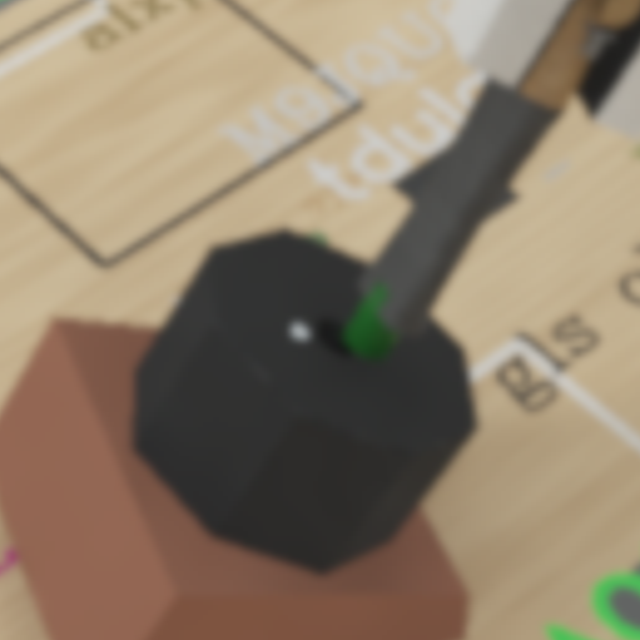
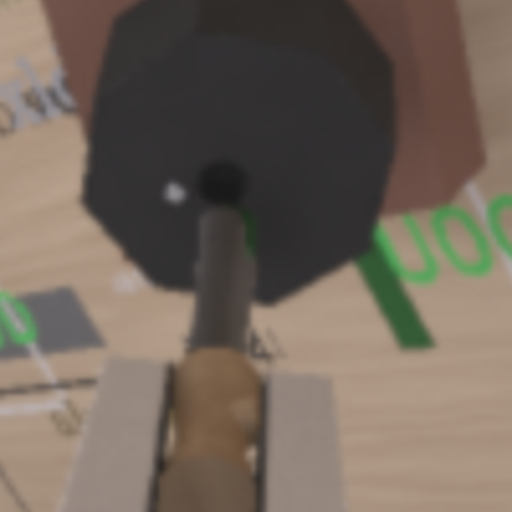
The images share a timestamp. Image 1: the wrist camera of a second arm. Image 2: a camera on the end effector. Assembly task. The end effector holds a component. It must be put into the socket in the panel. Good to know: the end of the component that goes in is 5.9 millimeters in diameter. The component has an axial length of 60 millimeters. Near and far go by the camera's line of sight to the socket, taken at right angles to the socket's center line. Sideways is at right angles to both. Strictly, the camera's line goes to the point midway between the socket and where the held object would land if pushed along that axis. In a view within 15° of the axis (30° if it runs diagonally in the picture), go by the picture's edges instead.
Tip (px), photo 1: (364, 345)
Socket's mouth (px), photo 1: (337, 337)
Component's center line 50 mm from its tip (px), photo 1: (580, 5)
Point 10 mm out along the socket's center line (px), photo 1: (377, 280)
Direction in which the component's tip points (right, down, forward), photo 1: [-0.48, 0.73, 0.48]
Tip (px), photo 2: (230, 224)
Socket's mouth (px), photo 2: (222, 184)
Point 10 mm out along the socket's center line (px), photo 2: (217, 225)
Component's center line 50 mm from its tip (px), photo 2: (211, 441)
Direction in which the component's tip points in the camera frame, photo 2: [0.06, -0.48, 0.87]
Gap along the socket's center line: 3.0 mm
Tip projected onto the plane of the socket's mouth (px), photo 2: (232, 212)
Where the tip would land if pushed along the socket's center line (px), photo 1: (352, 362)
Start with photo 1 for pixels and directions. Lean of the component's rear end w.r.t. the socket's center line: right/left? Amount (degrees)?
Left, 2.3°
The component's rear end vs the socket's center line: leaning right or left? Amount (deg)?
Left, 2.3°
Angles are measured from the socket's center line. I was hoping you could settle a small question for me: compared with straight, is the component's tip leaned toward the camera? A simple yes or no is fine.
Yes
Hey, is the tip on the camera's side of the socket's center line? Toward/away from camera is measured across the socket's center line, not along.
Yes
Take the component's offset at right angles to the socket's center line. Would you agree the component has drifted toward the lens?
Yes
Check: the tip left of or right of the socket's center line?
Right
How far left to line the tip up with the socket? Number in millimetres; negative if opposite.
+3.3
